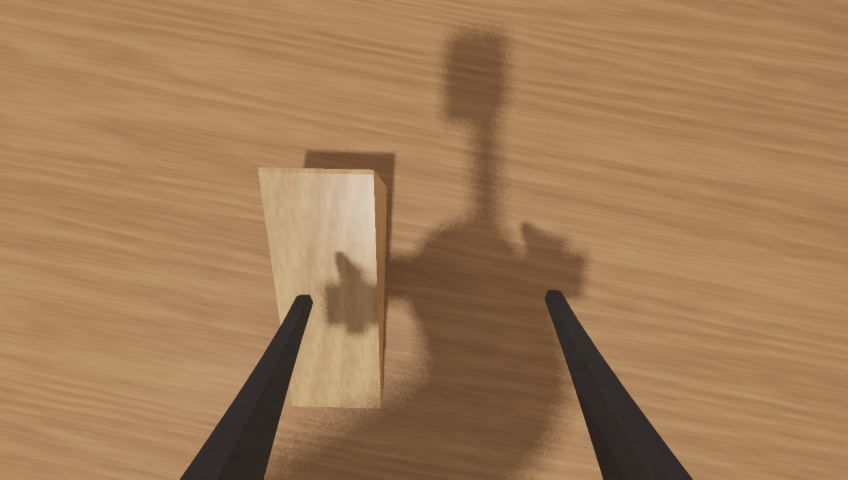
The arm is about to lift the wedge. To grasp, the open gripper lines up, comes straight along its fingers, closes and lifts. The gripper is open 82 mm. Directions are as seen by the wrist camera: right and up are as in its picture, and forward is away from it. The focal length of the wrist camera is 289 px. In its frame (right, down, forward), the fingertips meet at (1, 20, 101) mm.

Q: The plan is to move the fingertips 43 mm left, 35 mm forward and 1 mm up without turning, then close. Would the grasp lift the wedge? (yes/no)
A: yes

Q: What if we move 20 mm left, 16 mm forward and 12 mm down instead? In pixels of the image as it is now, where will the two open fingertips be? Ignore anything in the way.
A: (278, 320) and (480, 317)

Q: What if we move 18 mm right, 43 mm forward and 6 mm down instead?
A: (381, 293) and (546, 290)

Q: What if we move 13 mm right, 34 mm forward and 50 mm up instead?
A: (367, 177) and (543, 173)

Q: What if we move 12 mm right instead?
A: (346, 298) and (581, 294)

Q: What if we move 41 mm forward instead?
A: (343, 281) and (510, 278)

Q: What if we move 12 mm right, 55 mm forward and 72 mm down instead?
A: (373, 410) and (524, 408)
